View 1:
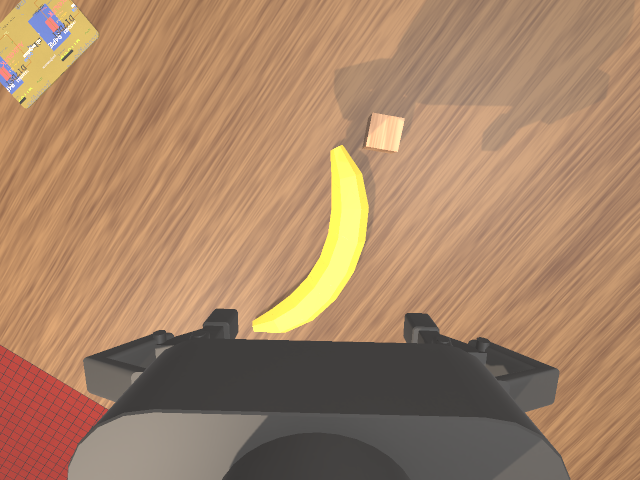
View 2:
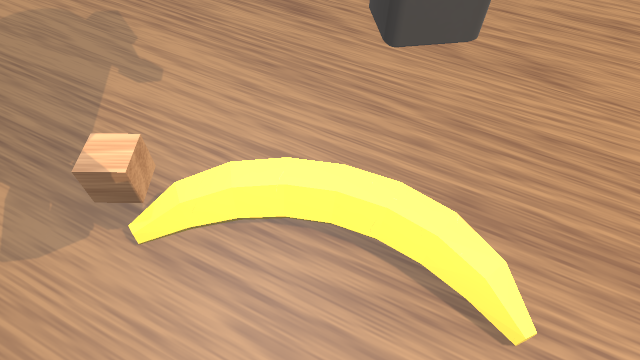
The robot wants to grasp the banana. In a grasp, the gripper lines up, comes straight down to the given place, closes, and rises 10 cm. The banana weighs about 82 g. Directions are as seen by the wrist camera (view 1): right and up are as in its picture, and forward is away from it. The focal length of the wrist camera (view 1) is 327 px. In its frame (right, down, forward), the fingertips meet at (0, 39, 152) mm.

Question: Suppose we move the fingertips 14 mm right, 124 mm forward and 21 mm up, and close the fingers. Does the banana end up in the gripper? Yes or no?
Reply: Yes

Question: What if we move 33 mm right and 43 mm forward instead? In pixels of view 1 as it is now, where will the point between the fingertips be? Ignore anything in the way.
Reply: (376, 305)

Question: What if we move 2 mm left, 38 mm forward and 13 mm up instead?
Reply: (317, 283)
